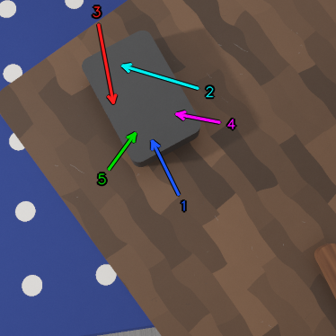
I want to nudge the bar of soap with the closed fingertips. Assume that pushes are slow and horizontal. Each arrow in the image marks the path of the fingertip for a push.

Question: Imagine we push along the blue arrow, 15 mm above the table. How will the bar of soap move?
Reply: It slides along with almost no turn.
